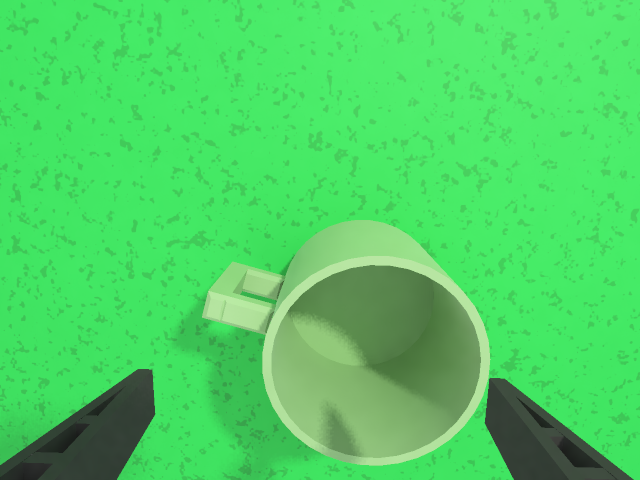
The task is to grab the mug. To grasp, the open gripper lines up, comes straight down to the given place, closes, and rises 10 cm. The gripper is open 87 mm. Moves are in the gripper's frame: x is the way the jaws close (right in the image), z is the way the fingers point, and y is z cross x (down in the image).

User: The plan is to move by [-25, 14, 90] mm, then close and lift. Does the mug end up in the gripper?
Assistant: Yes.
